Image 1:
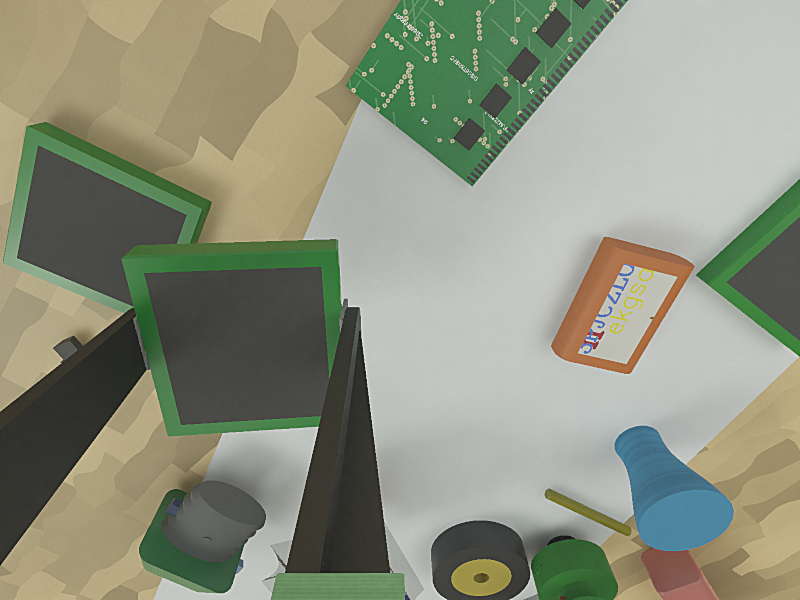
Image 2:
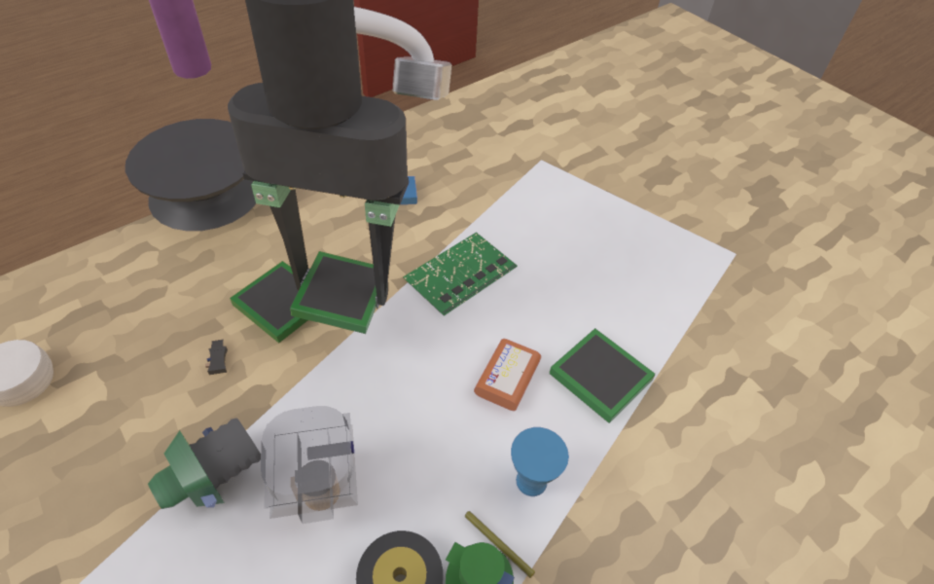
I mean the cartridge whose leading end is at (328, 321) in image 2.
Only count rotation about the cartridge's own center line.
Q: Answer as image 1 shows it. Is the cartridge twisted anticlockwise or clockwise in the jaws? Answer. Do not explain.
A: anticlockwise
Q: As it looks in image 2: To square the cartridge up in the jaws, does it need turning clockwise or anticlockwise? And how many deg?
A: 6 degrees anticlockwise
